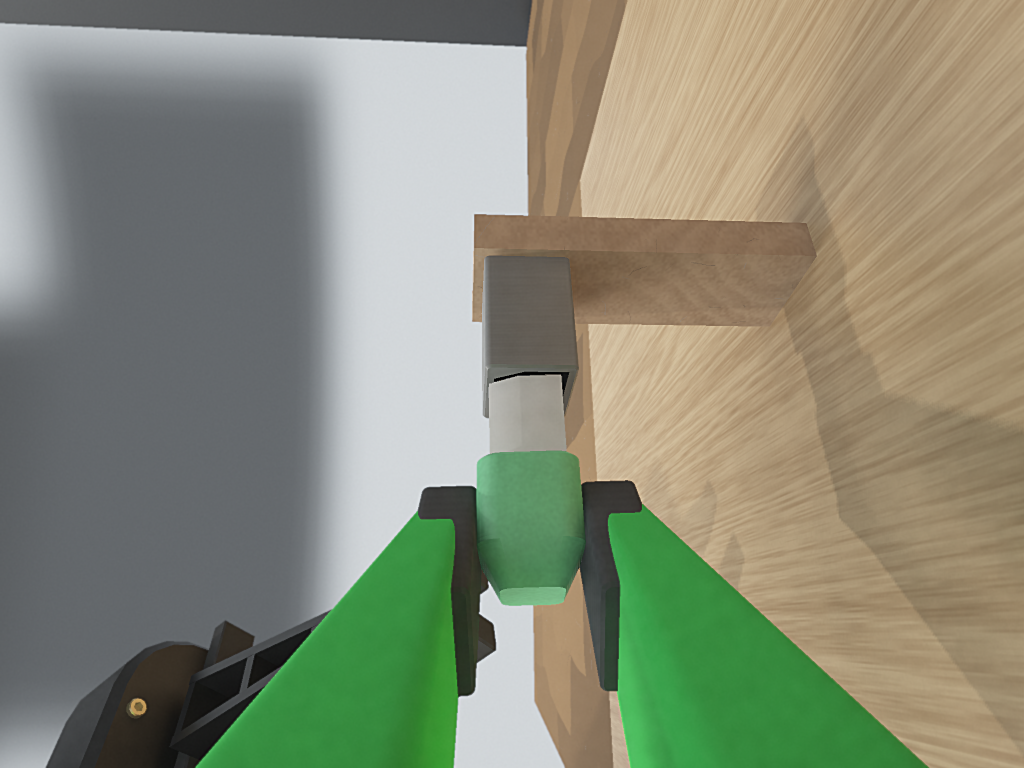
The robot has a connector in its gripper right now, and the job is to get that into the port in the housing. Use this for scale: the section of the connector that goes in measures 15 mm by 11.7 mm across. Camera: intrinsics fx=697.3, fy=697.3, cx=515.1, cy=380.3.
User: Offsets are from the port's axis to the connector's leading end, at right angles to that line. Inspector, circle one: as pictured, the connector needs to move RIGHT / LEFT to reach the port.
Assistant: Right
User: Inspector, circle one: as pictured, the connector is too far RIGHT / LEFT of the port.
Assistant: Left
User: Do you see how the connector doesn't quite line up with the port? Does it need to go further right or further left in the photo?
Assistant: It needs to go further right.
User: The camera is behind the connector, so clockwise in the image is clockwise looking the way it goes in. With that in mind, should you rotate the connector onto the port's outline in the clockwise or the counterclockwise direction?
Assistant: Rotate it in the clockwise direction.
